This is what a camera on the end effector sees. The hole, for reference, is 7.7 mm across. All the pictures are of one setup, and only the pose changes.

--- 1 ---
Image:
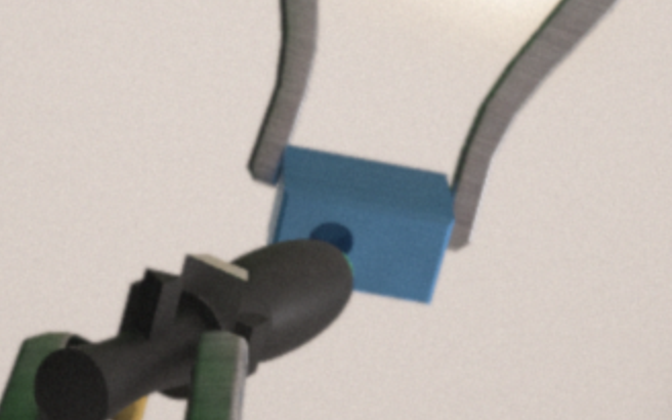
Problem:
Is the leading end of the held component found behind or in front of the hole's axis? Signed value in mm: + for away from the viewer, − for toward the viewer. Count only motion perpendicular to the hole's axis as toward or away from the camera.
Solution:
-2.7
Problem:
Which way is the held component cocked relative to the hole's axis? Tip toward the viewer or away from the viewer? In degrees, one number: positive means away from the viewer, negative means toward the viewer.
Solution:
+23
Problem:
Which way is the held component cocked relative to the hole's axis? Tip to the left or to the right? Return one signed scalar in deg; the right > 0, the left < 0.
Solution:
+24
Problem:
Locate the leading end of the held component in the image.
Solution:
(334, 271)

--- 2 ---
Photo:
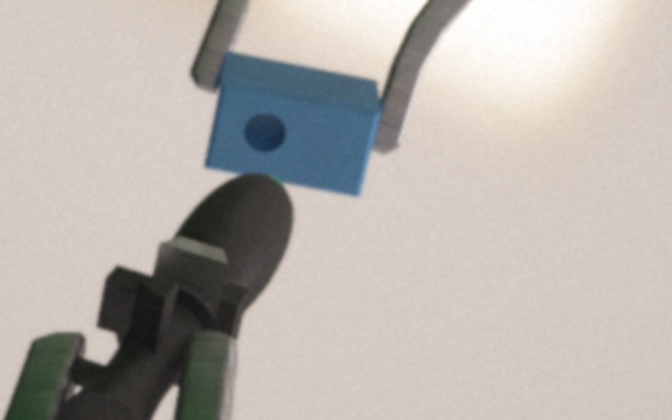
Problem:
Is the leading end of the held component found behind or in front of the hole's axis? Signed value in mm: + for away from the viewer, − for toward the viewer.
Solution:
-0.9
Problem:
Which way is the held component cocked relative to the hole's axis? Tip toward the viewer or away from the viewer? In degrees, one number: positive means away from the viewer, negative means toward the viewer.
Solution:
+4
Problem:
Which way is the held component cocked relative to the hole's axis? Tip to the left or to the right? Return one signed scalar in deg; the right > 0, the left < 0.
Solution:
+13
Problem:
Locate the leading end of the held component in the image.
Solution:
(266, 194)

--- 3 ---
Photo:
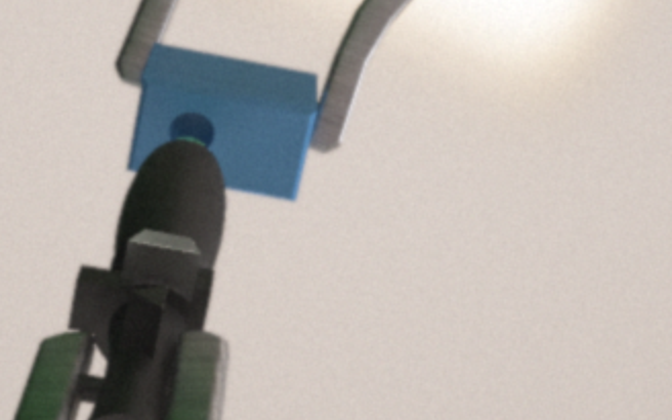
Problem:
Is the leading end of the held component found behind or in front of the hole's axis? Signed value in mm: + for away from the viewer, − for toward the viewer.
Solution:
0.0
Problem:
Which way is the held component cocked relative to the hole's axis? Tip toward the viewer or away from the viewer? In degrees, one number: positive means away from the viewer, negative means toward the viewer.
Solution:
0
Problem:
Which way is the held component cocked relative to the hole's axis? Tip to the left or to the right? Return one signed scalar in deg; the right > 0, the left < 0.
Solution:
0
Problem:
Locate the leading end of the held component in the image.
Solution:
(186, 156)

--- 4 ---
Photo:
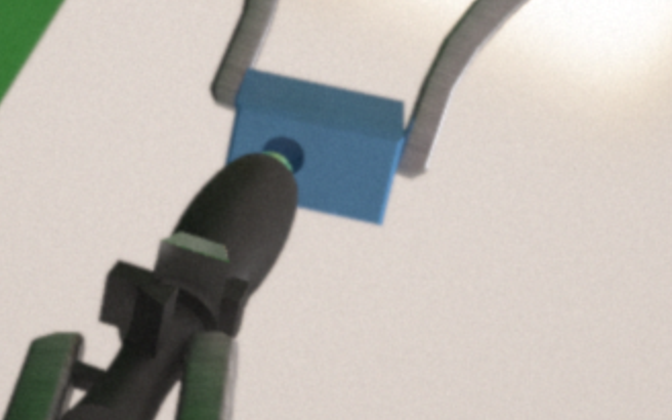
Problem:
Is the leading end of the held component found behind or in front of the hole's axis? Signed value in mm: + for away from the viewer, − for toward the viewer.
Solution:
-4.7
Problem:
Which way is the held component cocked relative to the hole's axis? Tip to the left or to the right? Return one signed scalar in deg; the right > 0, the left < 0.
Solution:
+9
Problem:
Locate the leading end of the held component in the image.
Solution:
(271, 171)

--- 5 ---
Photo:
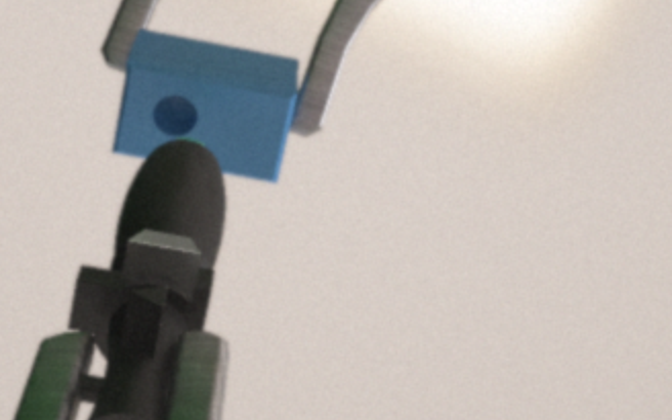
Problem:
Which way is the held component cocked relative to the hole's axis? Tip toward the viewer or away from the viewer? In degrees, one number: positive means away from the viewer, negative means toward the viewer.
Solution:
0
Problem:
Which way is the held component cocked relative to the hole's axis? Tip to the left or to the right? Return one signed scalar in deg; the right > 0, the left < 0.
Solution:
0
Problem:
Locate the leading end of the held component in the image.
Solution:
(186, 156)

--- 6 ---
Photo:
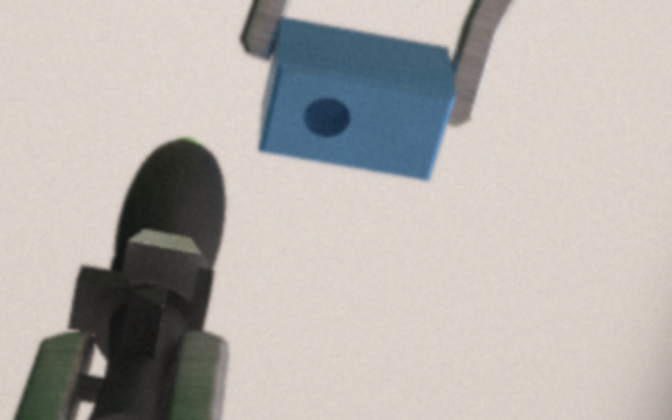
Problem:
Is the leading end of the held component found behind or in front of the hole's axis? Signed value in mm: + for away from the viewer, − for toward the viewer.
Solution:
+6.5
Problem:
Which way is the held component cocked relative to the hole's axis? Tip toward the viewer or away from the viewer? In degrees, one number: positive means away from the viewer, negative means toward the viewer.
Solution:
+9
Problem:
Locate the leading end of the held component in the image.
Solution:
(186, 156)

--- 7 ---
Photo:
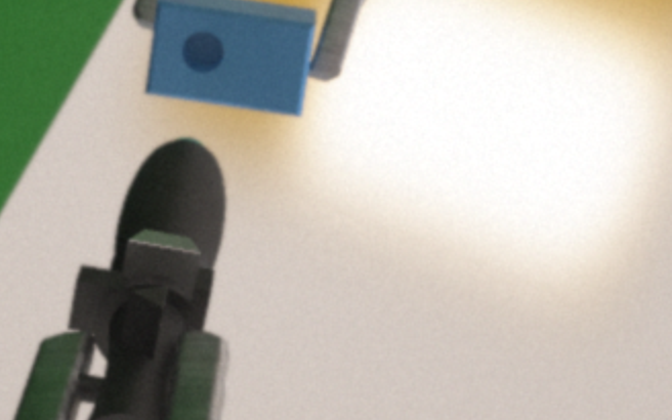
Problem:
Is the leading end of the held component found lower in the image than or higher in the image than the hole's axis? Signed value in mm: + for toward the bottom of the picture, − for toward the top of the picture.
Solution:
+10.6
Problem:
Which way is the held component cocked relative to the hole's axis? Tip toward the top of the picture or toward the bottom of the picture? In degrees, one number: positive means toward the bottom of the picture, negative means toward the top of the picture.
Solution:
-10
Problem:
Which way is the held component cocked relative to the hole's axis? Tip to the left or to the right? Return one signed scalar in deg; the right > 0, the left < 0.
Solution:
0
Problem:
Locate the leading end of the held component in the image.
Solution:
(186, 156)

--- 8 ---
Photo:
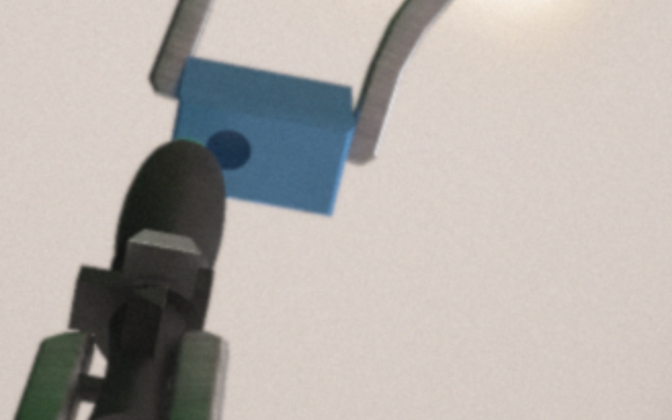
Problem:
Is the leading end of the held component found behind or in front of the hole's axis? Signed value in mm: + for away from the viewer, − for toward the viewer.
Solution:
-1.3
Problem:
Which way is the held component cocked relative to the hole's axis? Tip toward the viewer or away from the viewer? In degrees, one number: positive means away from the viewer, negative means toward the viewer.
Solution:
+2
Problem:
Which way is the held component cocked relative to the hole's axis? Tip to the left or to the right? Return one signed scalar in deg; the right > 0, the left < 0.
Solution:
0
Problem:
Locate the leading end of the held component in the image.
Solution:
(186, 156)
